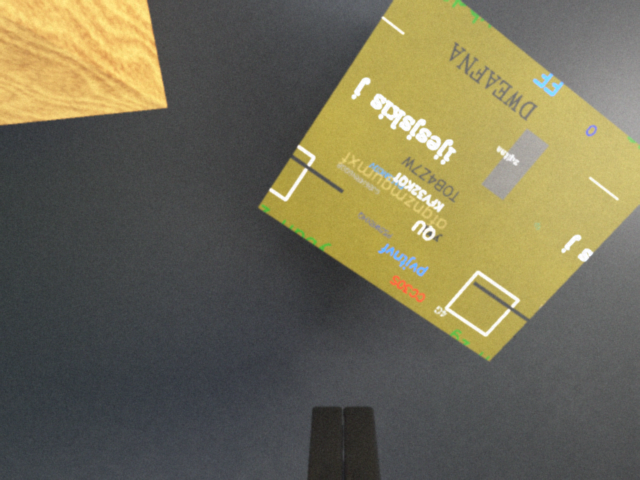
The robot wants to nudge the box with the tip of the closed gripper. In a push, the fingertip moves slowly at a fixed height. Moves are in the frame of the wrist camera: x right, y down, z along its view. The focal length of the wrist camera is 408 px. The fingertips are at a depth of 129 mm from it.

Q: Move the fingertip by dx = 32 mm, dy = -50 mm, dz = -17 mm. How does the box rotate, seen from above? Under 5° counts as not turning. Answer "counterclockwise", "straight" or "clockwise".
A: counterclockwise

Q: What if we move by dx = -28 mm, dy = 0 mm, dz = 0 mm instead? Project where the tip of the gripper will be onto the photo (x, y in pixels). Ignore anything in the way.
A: (254, 424)
